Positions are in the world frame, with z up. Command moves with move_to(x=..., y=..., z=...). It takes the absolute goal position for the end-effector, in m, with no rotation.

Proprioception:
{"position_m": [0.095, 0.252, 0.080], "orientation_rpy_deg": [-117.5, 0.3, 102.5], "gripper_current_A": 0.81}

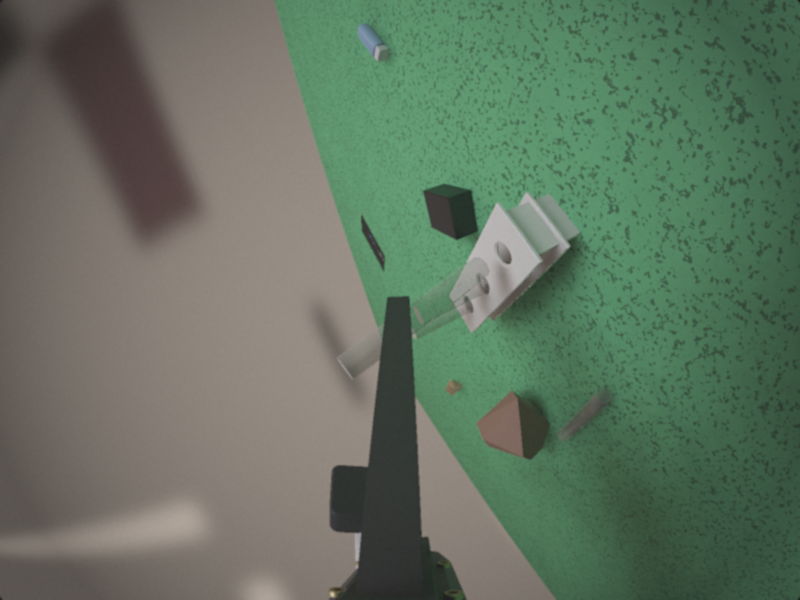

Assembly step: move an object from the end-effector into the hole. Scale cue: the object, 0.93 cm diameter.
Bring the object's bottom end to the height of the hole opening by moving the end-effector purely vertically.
move_to(x=0.095, y=0.252, z=0.069)
